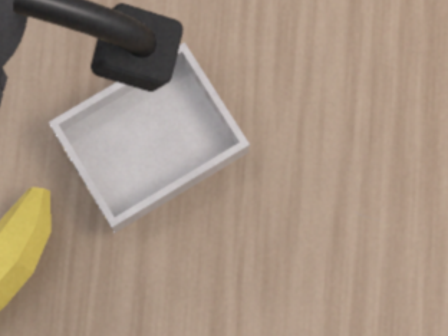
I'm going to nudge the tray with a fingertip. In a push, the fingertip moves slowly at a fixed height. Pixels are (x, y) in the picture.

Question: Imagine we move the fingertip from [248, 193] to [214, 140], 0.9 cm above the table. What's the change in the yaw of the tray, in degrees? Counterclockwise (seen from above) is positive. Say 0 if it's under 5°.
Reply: 19
